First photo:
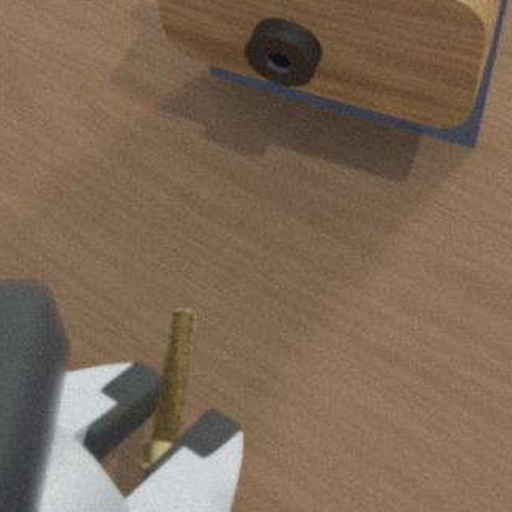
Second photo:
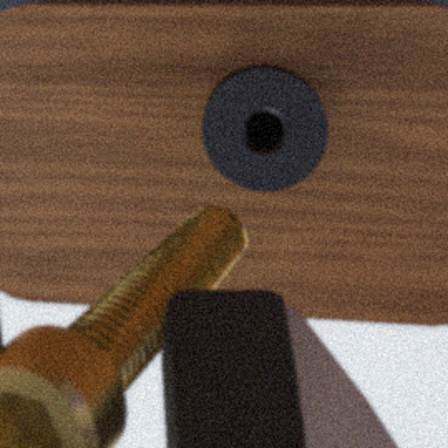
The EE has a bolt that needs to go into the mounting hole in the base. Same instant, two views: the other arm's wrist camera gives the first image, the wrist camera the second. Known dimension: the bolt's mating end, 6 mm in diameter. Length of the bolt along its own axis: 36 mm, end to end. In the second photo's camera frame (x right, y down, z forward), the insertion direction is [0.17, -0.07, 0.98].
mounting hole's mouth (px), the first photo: (278, 62)
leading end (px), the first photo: (184, 314)
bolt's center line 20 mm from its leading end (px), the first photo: (170, 399)
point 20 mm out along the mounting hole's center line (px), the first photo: (252, 117)
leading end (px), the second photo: (218, 234)
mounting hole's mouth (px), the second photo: (264, 130)
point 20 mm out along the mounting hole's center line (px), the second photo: (266, 154)
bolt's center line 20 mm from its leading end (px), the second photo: (130, 324)
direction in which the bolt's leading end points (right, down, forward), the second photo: [0.45, -0.14, 0.88]
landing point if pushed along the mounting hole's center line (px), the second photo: (233, 109)
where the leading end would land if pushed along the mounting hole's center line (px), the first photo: (296, 74)
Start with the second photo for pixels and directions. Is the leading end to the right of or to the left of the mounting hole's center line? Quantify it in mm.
5 mm left
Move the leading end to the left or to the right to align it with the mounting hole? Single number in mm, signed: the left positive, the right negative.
-5
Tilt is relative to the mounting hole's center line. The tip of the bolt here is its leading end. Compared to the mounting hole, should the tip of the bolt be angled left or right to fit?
Left.
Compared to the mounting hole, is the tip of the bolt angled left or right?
Right.
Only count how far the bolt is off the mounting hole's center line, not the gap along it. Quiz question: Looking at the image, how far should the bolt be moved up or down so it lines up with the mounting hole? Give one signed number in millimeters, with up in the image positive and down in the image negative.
-4 mm
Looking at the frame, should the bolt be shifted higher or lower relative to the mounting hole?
Lower
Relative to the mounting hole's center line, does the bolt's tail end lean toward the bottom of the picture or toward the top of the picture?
down
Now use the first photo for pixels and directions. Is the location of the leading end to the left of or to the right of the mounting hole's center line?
right
